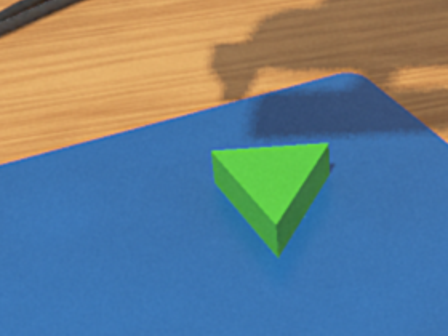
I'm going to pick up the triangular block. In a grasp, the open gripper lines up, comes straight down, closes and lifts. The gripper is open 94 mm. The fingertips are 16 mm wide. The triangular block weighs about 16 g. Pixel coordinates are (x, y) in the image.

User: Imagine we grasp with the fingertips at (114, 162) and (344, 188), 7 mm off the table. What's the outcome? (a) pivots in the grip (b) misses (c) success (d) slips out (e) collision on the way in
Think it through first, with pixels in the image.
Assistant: Way in: clear.
The fingers overlap it by 8 mm from their tips.
Width at the pads: 42 mm
Once gripped, the pads press on it head-on.
Weight: about 16 g
Center of mass: (273, 187), 8 mm horizontally from the middle of where it's gripped
The pads can hold that.
Answer: c
